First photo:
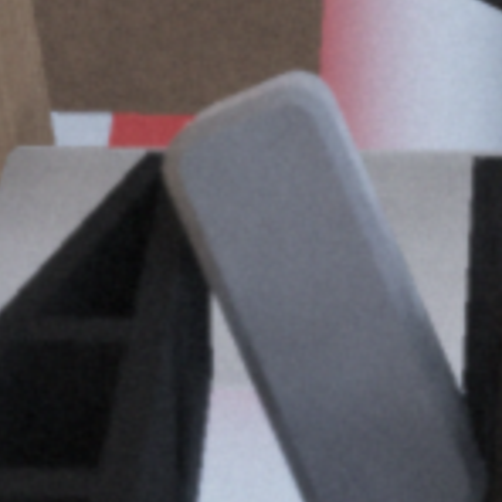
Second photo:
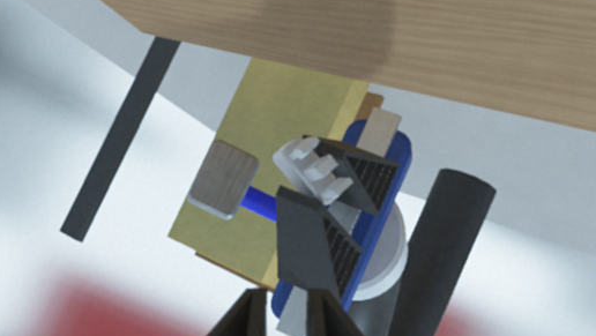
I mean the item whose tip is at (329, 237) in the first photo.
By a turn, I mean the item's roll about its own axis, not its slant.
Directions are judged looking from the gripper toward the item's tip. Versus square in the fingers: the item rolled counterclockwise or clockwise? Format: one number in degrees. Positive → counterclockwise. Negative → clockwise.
+25
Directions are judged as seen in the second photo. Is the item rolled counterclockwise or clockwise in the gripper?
clockwise
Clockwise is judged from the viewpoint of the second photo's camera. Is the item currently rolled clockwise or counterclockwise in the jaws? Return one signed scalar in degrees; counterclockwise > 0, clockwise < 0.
-25
